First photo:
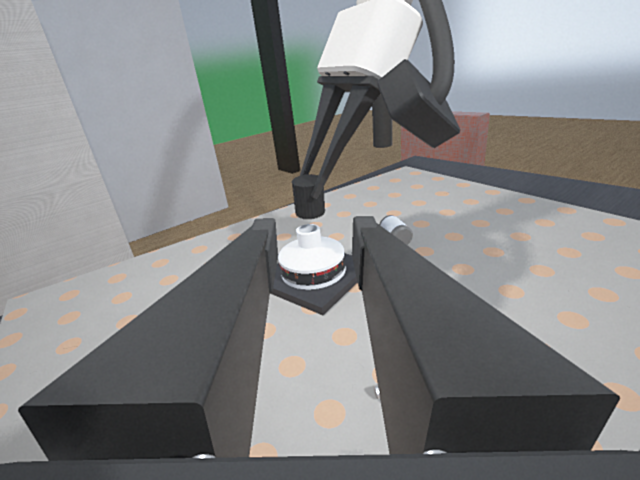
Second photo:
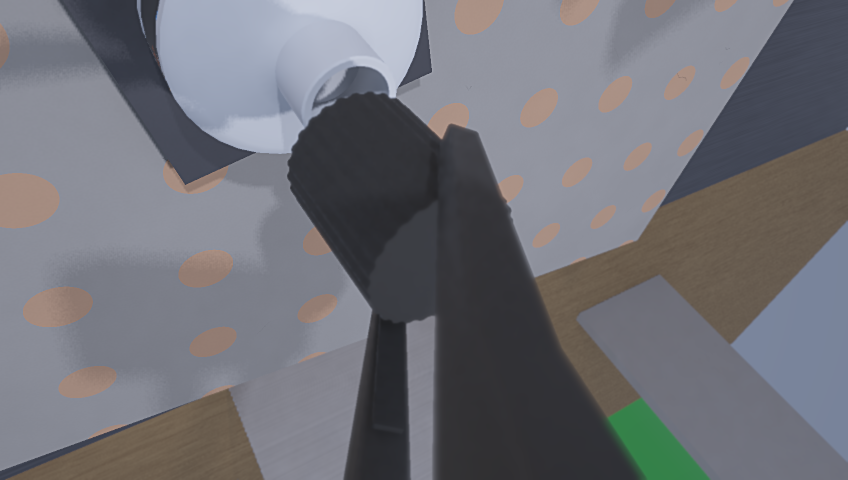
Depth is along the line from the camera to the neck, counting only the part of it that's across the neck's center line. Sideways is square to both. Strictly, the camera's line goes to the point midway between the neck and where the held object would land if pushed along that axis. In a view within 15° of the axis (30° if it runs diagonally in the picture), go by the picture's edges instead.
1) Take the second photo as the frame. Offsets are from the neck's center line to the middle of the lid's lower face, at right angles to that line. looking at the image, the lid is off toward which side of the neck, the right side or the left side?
the left side
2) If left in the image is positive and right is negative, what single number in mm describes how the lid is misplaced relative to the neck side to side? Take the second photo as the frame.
+5.8 mm
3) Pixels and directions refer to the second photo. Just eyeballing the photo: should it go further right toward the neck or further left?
It should go further right.
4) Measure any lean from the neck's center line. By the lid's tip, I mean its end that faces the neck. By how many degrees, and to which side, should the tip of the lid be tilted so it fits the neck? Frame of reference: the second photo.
4° to the right
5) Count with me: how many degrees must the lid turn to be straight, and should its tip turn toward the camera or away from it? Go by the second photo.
4 degrees, toward the camera.
